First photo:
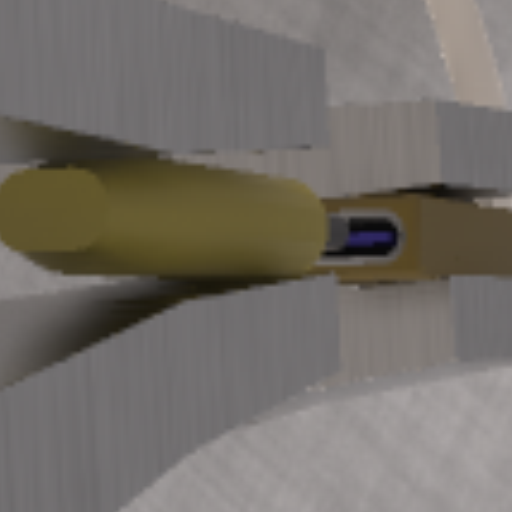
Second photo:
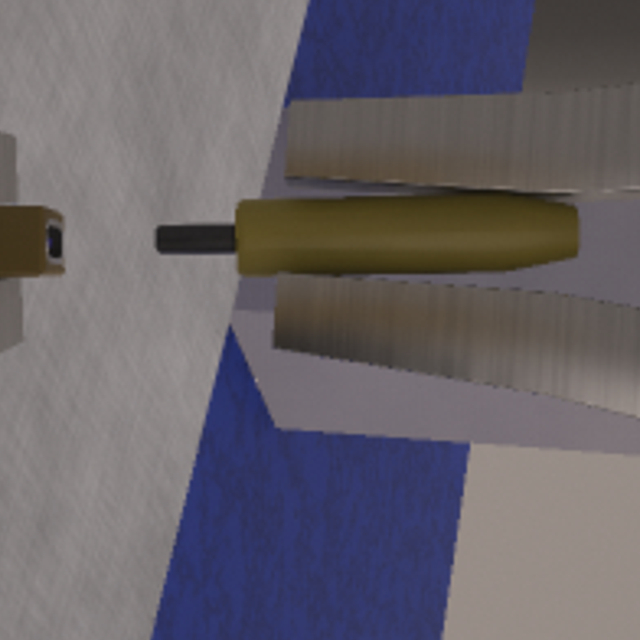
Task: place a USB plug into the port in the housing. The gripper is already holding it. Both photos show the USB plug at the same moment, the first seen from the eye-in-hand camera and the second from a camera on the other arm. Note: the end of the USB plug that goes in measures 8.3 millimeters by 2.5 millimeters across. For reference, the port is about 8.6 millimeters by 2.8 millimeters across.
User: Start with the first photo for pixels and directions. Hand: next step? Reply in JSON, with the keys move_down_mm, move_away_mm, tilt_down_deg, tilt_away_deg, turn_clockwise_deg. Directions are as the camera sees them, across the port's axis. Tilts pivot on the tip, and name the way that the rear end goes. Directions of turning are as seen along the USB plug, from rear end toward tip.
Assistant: {"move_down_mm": 0.0, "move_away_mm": 0.1, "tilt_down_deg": 0, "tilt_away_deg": 0, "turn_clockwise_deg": 0}
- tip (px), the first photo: (295, 234)
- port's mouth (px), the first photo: (344, 238)
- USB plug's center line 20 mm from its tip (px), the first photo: (171, 222)
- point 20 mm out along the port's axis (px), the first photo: (231, 227)
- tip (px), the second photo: (159, 240)
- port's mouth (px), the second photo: (54, 241)
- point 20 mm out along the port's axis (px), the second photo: (278, 237)
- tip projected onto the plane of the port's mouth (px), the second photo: (54, 242)
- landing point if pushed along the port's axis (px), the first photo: (345, 238)
